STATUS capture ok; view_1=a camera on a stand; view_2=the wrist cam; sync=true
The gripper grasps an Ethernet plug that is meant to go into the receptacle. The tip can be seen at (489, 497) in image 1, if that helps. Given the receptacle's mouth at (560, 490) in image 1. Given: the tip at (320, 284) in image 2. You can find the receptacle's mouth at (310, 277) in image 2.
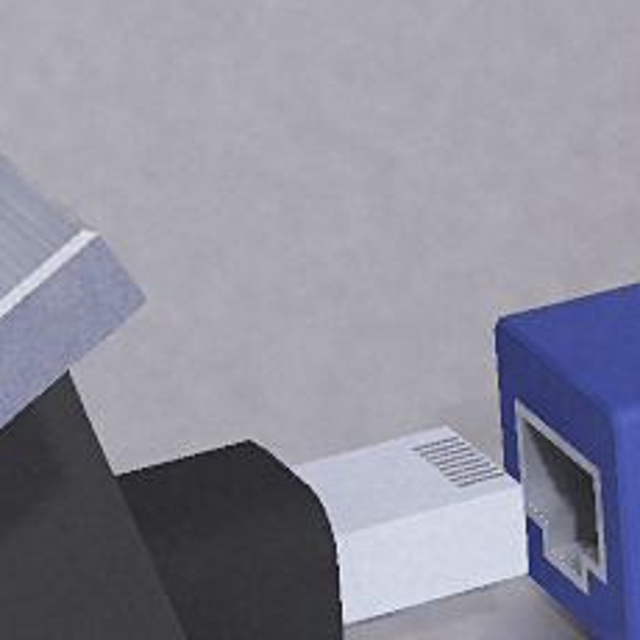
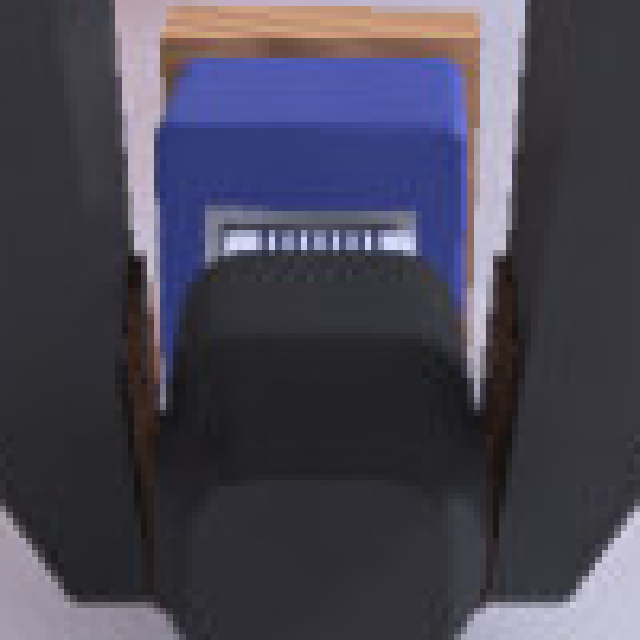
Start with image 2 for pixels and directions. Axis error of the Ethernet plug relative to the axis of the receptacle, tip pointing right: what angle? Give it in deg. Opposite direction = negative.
-2

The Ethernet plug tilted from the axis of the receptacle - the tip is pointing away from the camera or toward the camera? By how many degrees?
Away, 1°

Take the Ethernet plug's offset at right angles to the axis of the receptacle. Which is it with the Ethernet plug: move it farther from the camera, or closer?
Move it farther from the camera, 1.4 mm.

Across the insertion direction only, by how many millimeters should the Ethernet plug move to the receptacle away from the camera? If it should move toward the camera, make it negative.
+1.4 mm
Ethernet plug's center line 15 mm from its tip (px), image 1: (294, 551)
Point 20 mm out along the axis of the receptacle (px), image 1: (298, 559)
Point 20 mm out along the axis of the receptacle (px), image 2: (297, 381)
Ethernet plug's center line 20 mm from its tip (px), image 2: (320, 392)
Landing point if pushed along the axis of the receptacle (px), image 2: (323, 258)
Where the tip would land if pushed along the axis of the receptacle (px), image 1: (564, 478)

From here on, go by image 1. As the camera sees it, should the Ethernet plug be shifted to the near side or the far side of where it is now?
the far side

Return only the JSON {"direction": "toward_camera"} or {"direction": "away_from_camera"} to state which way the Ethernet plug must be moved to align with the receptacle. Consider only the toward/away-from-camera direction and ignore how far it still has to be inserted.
{"direction": "away_from_camera"}
